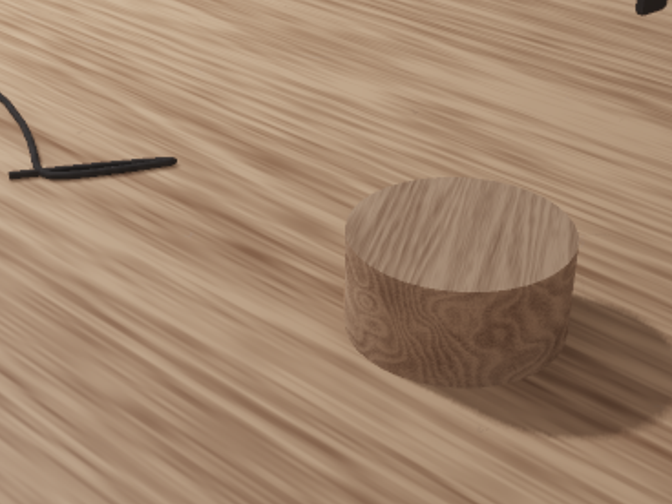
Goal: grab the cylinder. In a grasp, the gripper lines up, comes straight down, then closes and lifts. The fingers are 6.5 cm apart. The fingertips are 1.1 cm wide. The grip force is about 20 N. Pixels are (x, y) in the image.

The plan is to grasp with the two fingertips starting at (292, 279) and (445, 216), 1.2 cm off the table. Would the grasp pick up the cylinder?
No.
